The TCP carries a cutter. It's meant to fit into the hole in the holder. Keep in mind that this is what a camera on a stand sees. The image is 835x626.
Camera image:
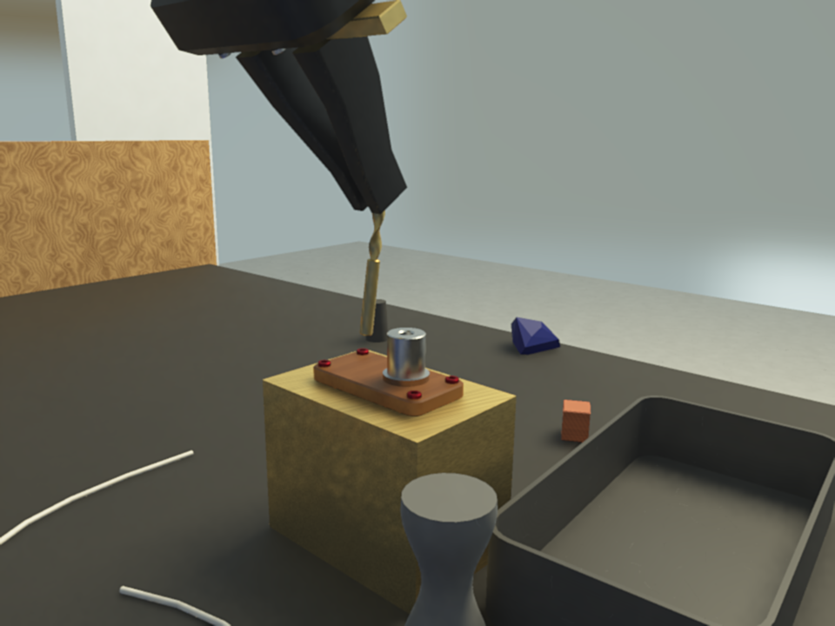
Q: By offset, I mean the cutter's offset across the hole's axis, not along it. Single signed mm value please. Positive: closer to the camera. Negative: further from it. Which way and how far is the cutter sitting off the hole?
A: 16.3

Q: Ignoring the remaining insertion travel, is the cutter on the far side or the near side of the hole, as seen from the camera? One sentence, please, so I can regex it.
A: It is on the near side.

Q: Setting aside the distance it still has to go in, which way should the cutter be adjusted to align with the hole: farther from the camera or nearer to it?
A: Farther

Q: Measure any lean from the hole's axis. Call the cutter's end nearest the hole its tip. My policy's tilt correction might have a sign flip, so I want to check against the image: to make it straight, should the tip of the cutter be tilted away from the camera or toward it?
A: The tip should be tilted away from the camera.

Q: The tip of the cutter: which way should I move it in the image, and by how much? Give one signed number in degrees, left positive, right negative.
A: -6°

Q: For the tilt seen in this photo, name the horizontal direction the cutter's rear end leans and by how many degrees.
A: Right, 6°

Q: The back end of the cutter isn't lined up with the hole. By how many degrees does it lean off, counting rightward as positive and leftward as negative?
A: +6°

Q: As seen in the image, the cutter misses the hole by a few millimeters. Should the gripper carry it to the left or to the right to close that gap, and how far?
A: To the right, 18.2 mm

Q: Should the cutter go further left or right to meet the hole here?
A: right

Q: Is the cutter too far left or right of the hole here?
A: left
